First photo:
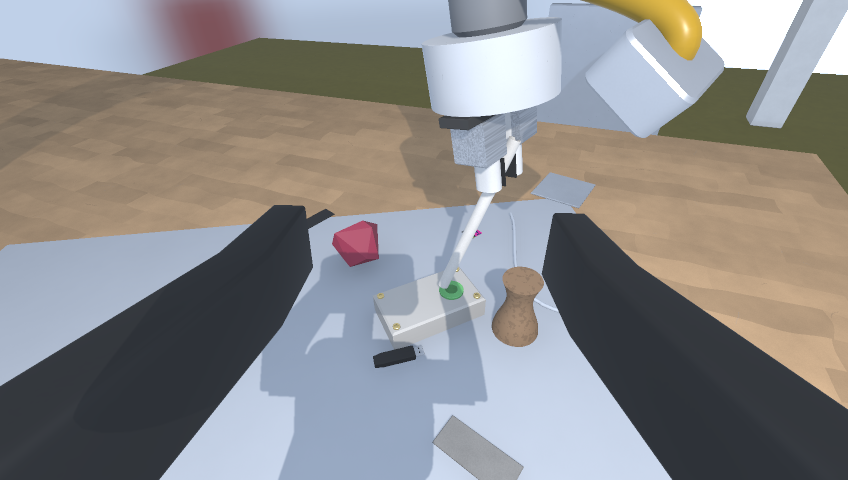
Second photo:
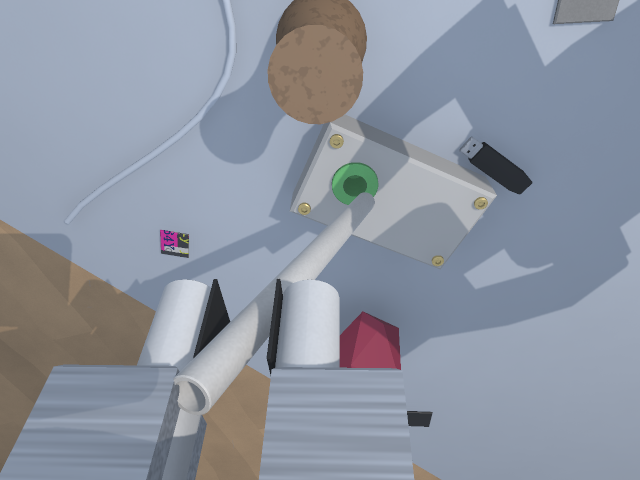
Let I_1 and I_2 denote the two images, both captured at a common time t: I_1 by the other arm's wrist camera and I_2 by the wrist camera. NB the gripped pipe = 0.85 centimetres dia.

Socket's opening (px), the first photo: (451, 289)
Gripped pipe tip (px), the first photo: (443, 285)
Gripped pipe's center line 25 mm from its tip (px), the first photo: (454, 262)
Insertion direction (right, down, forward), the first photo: [0.03, 0.78, 0.62]
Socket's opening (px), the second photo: (355, 186)
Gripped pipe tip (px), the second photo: (365, 201)
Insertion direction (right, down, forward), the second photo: [0.04, -0.58, 0.81]
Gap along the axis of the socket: 5.0 mm
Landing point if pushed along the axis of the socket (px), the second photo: (364, 196)
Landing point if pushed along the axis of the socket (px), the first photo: (443, 289)

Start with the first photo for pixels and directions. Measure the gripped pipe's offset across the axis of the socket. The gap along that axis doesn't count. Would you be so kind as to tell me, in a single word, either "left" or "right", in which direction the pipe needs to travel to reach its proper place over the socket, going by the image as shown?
right

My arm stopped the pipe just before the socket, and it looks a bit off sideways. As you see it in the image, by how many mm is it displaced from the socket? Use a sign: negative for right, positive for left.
+6.8 mm

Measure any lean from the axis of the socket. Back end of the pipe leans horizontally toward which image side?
Right

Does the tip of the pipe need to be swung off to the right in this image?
Yes.

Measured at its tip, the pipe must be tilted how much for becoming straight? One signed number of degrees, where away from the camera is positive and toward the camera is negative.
+5°

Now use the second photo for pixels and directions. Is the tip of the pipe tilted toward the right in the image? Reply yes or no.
yes

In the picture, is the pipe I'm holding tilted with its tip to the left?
No
